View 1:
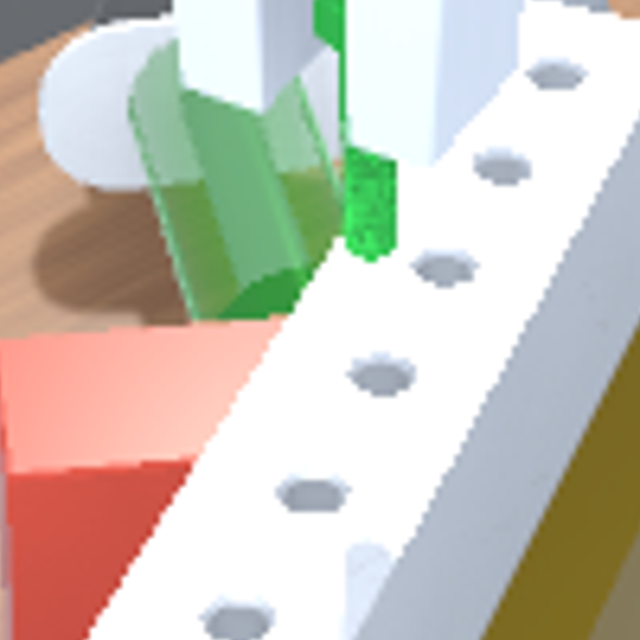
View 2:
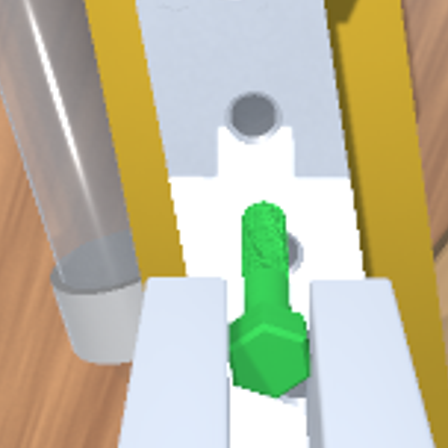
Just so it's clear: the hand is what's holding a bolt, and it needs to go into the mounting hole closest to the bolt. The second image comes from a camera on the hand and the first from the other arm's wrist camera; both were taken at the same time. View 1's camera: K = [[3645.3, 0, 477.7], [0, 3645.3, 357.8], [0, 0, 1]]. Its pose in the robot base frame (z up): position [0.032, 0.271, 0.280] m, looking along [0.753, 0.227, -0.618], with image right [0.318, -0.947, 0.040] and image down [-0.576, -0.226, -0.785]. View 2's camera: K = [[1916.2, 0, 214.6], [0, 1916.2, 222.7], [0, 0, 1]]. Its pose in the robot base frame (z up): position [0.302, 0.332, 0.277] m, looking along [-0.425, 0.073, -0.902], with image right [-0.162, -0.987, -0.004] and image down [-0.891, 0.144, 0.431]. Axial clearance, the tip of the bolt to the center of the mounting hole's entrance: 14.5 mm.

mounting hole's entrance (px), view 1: (381, 374)
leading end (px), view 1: (370, 245)
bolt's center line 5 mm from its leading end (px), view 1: (369, 191)
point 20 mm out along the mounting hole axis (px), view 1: (387, 155)
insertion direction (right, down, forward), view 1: [-0.04, 0.79, 0.62]
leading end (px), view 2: (263, 219)
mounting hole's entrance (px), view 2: (253, 118)
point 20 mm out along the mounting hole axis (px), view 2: (257, 208)
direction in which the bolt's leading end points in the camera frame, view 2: [0.00, -0.49, 0.87]
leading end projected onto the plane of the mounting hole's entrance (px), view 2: (260, 153)
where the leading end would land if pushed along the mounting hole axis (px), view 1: (366, 403)

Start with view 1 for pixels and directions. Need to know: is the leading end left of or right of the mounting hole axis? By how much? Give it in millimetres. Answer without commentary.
left, 1.1 mm

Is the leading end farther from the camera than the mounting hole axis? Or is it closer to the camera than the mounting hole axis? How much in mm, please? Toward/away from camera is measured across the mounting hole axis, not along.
closer, 3.5 mm

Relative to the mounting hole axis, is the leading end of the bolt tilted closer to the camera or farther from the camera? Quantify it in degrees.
farther, 4°

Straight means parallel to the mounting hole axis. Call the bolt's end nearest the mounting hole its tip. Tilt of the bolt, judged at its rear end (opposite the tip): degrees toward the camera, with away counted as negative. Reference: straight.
4°

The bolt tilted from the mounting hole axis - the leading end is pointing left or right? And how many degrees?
right, 2°

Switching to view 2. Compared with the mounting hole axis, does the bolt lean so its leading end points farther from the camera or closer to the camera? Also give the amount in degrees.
closer, 4°

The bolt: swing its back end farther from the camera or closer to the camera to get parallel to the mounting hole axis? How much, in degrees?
closer, 4°
